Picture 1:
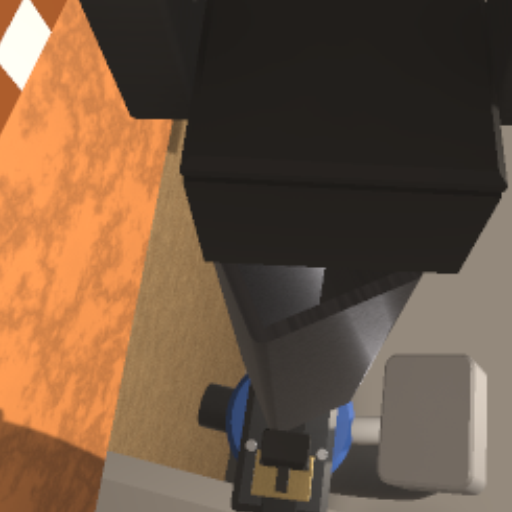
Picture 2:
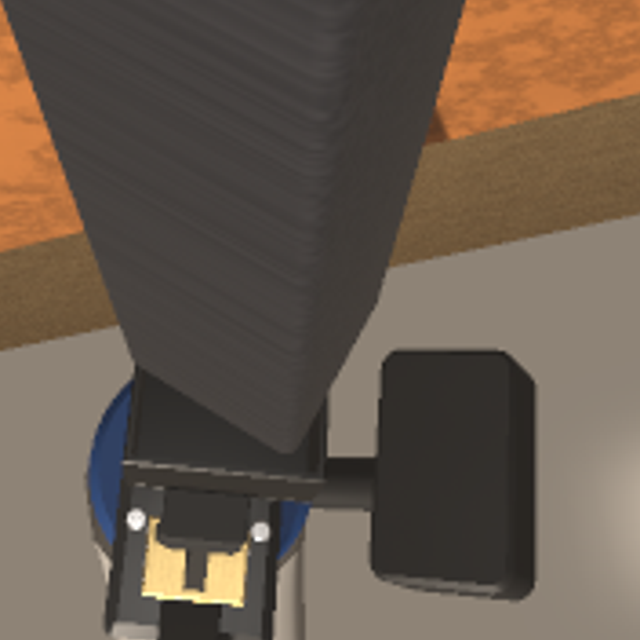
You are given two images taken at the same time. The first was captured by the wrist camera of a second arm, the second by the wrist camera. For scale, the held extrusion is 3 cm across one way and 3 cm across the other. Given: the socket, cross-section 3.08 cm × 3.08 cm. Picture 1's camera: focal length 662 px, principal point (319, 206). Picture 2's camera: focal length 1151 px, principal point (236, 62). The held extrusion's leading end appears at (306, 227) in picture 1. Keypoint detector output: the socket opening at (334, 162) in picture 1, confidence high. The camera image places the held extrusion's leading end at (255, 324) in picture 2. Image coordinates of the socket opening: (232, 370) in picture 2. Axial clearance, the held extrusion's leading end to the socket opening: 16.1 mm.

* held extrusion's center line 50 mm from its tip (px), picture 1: (300, 311)
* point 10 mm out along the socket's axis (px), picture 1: (330, 197)
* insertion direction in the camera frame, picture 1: [0.04, -0.48, -0.88]
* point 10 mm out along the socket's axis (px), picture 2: (235, 355)
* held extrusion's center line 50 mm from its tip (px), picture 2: (254, 205)
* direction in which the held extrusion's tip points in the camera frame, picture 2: [0.02, 0.49, 0.87]
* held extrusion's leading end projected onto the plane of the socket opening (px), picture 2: (249, 350)
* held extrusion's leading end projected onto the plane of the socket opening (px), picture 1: (309, 176)
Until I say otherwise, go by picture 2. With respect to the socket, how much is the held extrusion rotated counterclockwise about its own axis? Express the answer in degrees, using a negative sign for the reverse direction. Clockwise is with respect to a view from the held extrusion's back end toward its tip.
-26
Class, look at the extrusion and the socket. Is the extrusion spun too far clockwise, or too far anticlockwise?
clockwise
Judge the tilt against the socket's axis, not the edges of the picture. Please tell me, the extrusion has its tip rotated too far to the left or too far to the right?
Too far to the right.
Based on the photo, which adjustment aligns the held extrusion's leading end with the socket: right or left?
left
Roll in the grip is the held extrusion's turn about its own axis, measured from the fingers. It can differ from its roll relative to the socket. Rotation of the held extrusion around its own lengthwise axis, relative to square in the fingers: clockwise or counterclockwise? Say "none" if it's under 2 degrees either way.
clockwise
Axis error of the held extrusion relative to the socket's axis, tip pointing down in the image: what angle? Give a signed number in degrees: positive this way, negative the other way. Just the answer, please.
1
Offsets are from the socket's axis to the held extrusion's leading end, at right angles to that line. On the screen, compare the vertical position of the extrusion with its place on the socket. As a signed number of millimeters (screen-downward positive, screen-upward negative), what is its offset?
-3 mm
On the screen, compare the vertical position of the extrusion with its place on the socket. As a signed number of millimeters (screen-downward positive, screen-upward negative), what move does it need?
+3 mm
